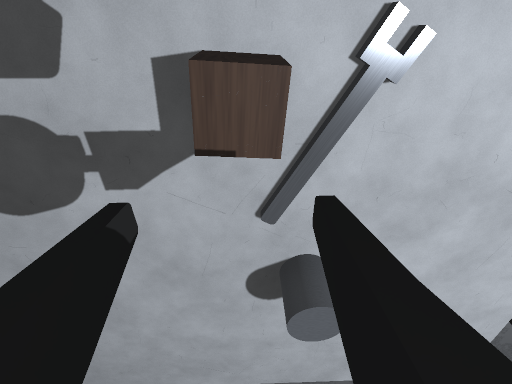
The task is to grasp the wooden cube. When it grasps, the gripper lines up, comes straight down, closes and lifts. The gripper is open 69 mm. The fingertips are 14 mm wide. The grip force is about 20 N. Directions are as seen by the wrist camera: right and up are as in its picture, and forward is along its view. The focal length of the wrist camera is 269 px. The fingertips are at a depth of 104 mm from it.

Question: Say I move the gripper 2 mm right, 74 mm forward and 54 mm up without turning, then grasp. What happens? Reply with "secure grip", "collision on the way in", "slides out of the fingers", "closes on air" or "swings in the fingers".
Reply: secure grip

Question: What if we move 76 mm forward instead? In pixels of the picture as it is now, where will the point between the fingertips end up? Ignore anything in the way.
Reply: (237, 204)

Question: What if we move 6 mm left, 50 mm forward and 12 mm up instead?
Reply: (223, 185)

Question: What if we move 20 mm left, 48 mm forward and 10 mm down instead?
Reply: (200, 223)

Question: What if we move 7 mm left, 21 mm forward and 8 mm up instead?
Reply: (215, 192)
